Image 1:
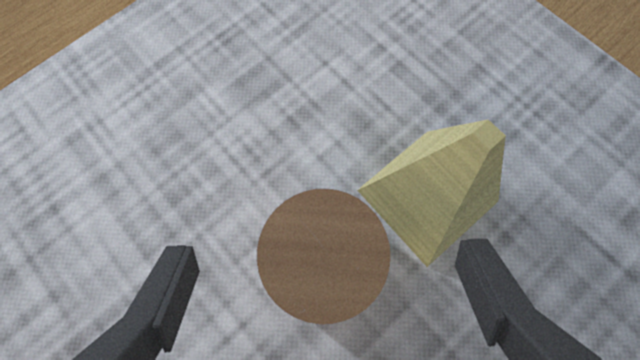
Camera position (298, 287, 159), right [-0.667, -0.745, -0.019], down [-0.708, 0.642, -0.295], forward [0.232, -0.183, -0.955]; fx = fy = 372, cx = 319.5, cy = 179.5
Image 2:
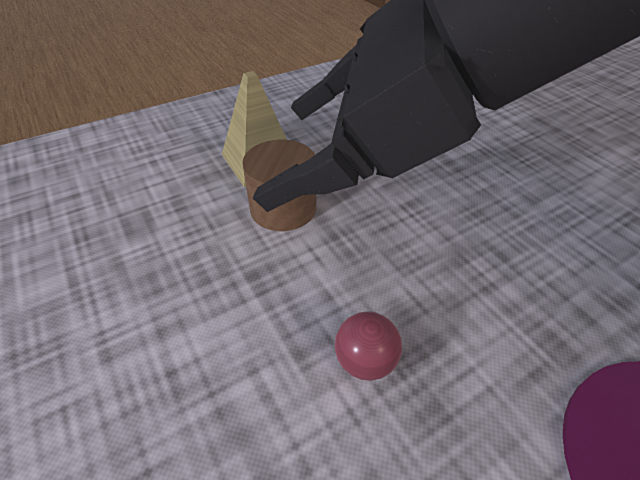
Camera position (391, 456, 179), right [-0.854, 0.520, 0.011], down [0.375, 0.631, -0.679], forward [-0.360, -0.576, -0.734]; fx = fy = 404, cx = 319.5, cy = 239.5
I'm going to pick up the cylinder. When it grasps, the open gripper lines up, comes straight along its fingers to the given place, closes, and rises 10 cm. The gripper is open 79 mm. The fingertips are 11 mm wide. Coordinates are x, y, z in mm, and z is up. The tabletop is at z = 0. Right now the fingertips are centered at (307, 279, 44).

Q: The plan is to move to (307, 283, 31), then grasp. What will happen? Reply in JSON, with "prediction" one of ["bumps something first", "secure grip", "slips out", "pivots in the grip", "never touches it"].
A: {"prediction": "secure grip"}

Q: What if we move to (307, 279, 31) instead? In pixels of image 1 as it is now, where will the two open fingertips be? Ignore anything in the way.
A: (210, 261) and (443, 256)

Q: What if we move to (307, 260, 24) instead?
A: (256, 228) and (472, 224)

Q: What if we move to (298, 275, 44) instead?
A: (226, 270) and (489, 265)

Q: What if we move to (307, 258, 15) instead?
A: (265, 227) and (467, 223)

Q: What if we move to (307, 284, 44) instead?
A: (185, 268) and (446, 262)

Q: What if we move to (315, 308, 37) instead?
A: (116, 303) and (367, 298)

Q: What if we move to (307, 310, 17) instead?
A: (153, 323) and (373, 318)

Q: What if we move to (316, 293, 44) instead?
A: (141, 264) and (401, 259)
